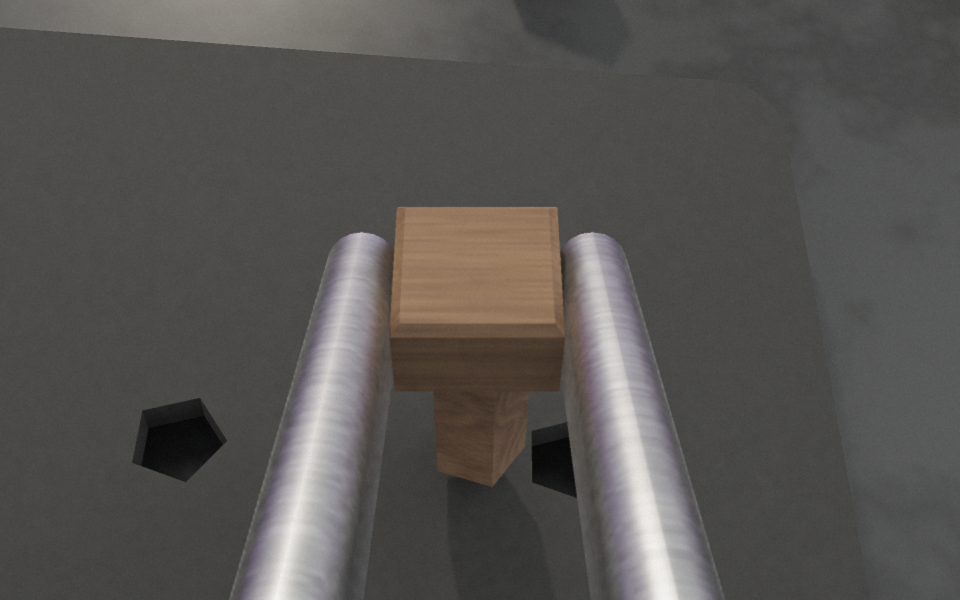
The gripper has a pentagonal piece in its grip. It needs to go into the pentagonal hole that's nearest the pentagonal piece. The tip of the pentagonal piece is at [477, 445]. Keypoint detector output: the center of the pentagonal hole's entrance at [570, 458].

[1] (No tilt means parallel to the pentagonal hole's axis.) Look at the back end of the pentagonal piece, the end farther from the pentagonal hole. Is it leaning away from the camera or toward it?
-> Away
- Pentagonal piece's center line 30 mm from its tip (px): [477, 303]
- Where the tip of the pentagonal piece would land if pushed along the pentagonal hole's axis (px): [474, 459]
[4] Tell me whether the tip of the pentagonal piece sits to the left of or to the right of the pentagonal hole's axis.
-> Left
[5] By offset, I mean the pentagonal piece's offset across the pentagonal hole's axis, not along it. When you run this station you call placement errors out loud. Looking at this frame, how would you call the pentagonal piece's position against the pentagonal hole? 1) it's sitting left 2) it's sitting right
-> 1
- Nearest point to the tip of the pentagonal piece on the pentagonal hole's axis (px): [575, 445]
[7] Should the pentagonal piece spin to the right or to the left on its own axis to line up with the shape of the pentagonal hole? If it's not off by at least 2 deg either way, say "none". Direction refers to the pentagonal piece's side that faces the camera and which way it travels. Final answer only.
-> none
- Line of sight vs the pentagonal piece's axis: 30.5 deg
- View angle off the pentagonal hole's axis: 26.9 deg
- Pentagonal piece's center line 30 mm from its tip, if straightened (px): [502, 322]
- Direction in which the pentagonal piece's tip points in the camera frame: [0.00, 0.62, 0.79]
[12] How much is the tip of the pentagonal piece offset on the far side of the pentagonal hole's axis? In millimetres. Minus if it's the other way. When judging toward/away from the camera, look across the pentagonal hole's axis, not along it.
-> -4.2
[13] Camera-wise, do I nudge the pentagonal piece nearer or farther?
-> farther
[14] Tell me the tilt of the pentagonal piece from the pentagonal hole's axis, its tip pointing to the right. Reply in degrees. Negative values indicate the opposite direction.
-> 6.2
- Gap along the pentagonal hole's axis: 4.0 mm
